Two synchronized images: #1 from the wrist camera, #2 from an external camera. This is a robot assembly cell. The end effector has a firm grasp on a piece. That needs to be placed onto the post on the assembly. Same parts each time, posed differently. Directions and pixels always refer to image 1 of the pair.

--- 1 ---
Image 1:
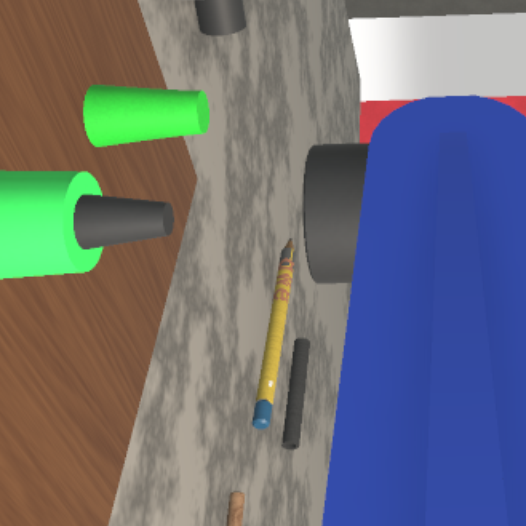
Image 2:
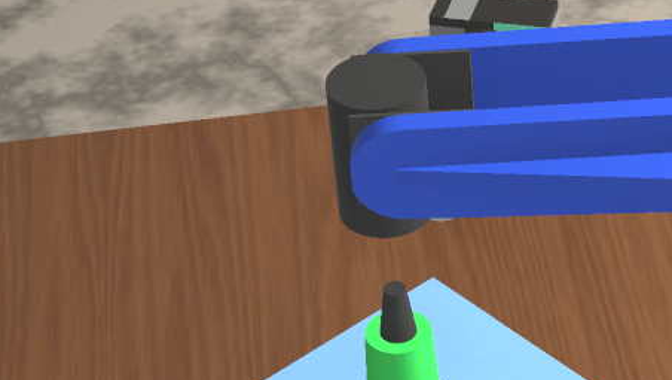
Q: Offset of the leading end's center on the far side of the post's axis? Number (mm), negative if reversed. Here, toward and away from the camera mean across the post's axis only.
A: 0.0

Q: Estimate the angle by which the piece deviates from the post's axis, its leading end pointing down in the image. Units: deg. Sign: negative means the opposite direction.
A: 0.0

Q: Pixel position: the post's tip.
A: (168, 218)

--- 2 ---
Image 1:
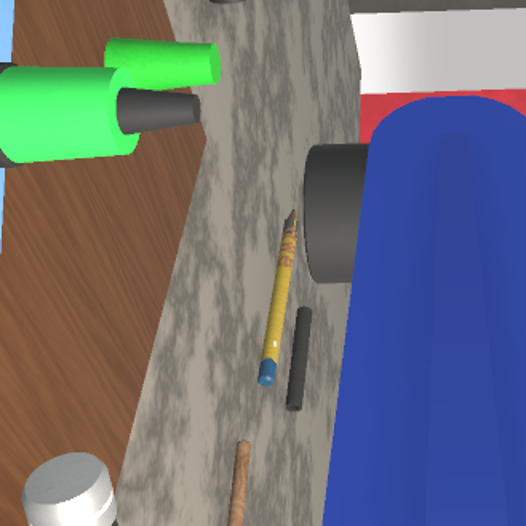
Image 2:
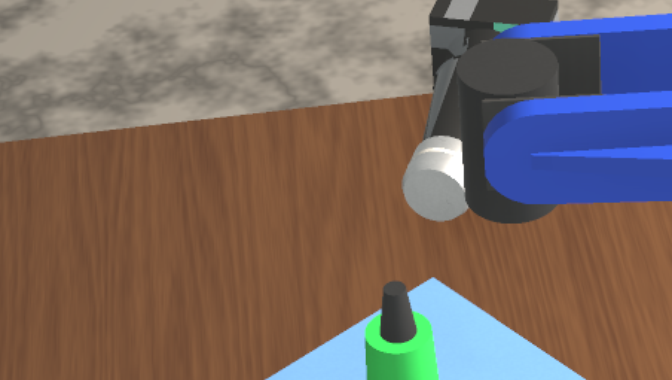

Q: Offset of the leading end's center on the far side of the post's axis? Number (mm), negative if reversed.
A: -17.5

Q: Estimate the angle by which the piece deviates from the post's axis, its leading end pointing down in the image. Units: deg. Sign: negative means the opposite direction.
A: 0.0

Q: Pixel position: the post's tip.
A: (196, 108)
